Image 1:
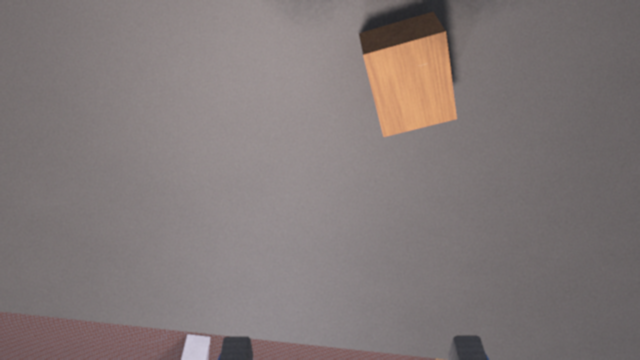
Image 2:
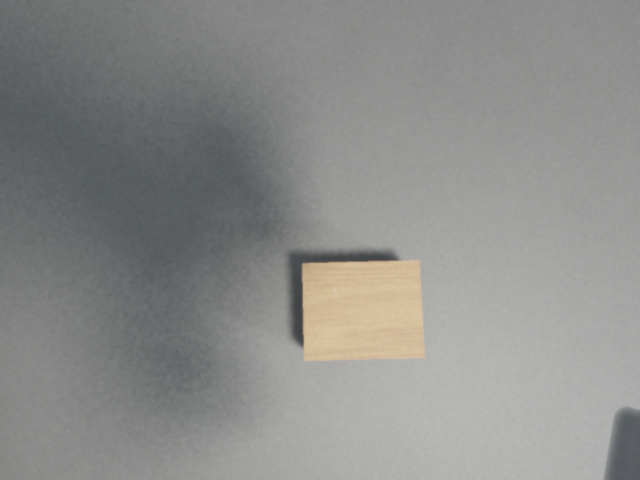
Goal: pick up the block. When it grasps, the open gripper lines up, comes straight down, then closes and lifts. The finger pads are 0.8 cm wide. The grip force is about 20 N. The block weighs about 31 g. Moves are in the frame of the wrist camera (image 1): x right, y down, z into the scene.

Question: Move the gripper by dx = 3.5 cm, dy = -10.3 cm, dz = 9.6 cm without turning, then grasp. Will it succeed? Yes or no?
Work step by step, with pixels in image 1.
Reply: Open fingertips: (350, 68) and (464, 68)
Their height above the table: 2.0 cm
Way in: clear.
The fingers overlap it by 0.8 cm from their tips.
Width at the pads: 4.2 cm
Once gripped, the pads press on it about 15° from head-on.
Weight: about 31 g
Center of mass: (407, 76), 0.7 cm horizontally from the middle of where it's gripped
The pads can hold that.
Answer: Yes
